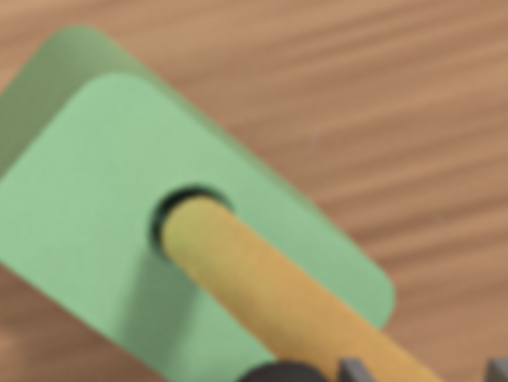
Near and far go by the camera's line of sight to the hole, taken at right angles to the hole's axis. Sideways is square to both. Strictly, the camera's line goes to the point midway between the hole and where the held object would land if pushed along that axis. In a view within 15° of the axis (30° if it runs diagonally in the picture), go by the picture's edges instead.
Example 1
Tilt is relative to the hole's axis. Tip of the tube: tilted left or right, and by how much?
Left by 8.2°
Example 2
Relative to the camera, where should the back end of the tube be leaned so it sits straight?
Toward the camera
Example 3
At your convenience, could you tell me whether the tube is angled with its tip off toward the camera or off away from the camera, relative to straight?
Toward
